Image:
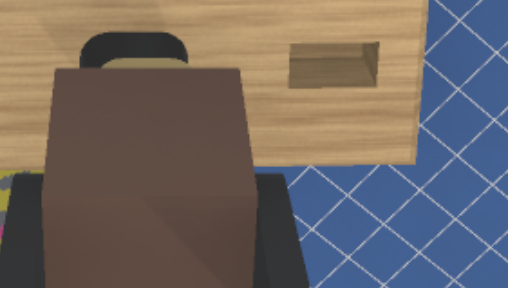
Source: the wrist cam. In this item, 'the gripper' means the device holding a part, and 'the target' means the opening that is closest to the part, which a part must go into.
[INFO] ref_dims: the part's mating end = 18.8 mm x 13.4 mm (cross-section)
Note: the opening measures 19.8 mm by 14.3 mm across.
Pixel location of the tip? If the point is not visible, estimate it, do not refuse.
[146, 88]
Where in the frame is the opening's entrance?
[133, 68]
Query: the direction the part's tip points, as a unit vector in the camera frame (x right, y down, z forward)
[0.00, -0.43, 0.90]
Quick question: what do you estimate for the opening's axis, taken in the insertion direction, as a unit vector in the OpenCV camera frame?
[-0.02, -0.31, 0.95]
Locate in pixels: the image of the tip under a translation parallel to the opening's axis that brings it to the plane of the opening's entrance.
[145, 77]
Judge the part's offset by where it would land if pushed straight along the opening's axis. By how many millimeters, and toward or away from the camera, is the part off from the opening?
2.0 mm away from the camera.
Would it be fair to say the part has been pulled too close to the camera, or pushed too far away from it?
pushed
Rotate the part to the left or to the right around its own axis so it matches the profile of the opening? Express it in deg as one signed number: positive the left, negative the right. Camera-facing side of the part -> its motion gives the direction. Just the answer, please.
0
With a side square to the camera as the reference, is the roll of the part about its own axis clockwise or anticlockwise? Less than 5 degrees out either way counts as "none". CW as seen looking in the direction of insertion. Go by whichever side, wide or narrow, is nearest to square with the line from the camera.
none
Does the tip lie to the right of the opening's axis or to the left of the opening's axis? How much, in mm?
Right, 2.0 mm
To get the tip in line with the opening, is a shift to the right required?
No
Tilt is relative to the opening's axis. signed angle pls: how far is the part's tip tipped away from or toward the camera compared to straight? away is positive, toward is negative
-8°
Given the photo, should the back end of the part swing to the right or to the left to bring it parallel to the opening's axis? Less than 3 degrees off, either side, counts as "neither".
neither
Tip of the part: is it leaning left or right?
Right.
